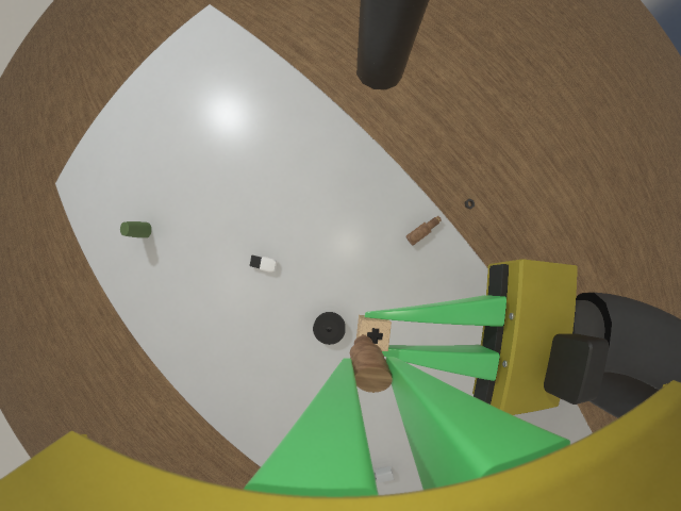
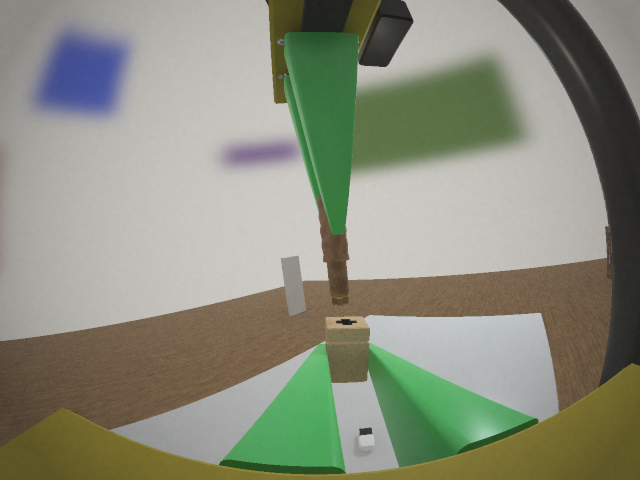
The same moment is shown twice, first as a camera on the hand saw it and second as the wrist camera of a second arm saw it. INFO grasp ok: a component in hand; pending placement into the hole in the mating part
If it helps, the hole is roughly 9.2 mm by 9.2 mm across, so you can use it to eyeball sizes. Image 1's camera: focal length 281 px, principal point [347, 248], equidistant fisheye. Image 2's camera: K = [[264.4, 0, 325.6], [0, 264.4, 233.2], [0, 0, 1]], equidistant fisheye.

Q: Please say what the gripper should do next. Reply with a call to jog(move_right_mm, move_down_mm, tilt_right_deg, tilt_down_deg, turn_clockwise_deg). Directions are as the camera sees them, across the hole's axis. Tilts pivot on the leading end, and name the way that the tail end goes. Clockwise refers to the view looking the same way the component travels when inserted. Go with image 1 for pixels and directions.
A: jog(8.2, -1.3, -1, -6, -4)
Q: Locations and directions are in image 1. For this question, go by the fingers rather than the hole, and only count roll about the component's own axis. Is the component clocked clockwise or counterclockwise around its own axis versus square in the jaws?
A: clockwise
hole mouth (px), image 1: [374, 336]
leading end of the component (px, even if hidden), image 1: [362, 340]
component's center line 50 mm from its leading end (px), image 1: [372, 376]
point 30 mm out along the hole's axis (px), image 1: [381, 346]
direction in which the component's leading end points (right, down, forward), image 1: [-0.03, 0.01, 1.00]
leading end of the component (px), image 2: [340, 303]
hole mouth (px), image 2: [346, 321]
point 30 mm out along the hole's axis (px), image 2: [347, 258]
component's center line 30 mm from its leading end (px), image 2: [334, 243]
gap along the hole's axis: 7.2 mm
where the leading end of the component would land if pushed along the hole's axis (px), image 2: [340, 317]
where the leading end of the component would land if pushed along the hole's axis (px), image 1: [361, 338]
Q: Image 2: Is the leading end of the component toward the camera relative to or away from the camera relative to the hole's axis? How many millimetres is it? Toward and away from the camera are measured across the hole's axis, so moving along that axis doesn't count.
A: away, 7.8 mm
